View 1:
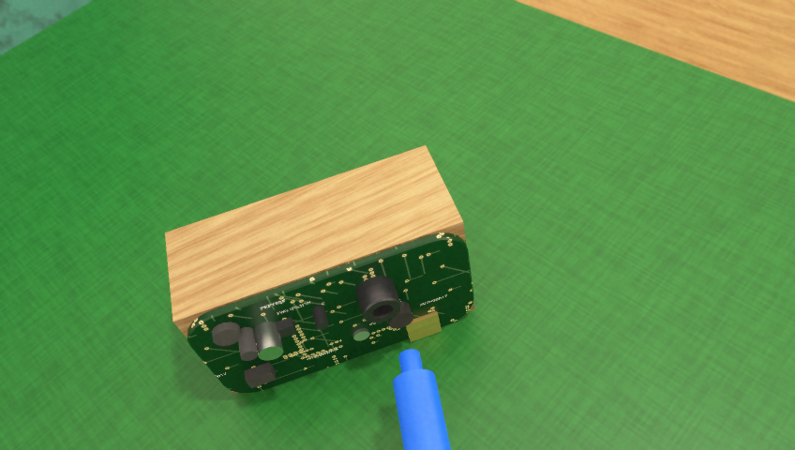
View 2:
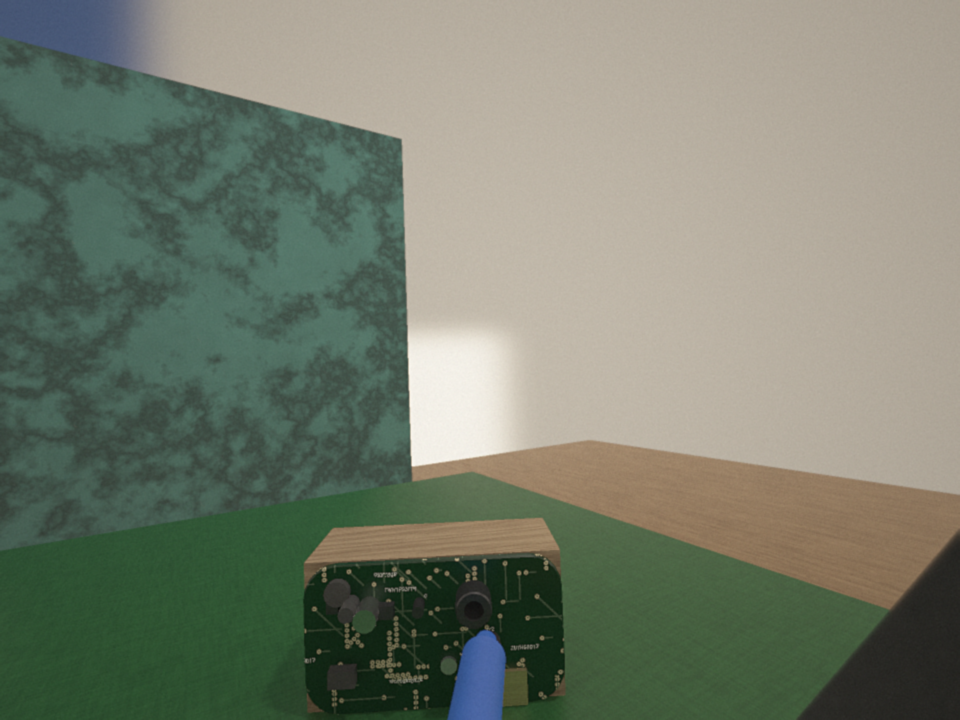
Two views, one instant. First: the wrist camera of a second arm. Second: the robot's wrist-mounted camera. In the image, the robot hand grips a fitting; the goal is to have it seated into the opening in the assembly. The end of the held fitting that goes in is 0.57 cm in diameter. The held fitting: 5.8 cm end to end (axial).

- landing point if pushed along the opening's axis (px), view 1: x=392, y=308
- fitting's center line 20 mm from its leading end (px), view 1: x=422, y=425
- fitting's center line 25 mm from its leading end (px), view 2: x=476, y=708
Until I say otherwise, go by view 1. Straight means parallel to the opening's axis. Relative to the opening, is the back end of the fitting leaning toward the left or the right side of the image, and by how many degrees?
Toward the left side, 8 degrees
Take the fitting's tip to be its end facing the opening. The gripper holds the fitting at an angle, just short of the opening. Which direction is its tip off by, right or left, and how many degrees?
Right, 8 degrees
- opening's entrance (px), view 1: x=382, y=311
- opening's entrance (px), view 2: x=473, y=611
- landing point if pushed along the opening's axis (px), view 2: x=483, y=610
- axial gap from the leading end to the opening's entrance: 15.4 mm
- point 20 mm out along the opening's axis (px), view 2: x=475, y=651
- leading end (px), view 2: x=486, y=640
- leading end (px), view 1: x=409, y=354
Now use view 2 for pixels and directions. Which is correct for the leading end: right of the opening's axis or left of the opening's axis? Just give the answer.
right
